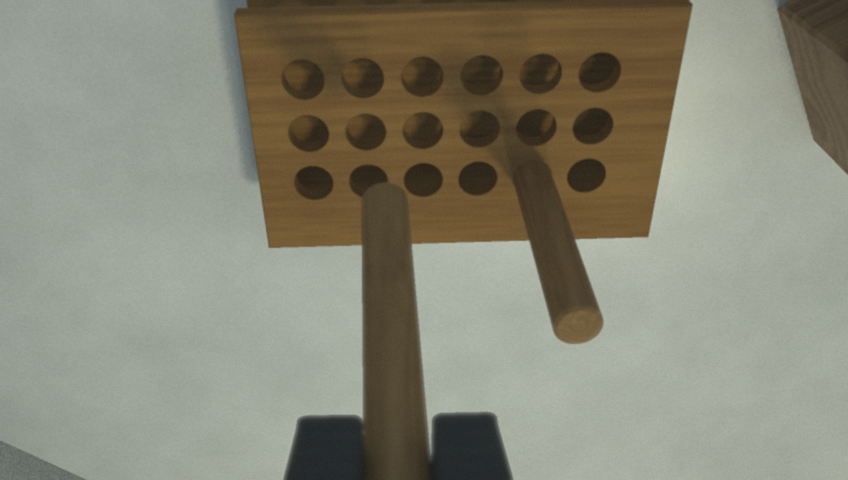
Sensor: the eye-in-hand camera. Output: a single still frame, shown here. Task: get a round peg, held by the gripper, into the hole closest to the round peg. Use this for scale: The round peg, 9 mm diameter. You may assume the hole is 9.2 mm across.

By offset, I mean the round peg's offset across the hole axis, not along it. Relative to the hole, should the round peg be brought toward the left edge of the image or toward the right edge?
It should be brought toward the left edge.

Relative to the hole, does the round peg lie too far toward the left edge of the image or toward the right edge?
It lies too far toward the right edge.

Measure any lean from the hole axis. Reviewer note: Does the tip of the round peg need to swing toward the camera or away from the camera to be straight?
The tip needs to swing 4° away from the camera.

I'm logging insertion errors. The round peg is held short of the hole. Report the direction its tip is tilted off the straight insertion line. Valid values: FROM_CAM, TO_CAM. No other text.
TO_CAM

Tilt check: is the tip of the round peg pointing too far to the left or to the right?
left

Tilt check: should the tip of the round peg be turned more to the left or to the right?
right
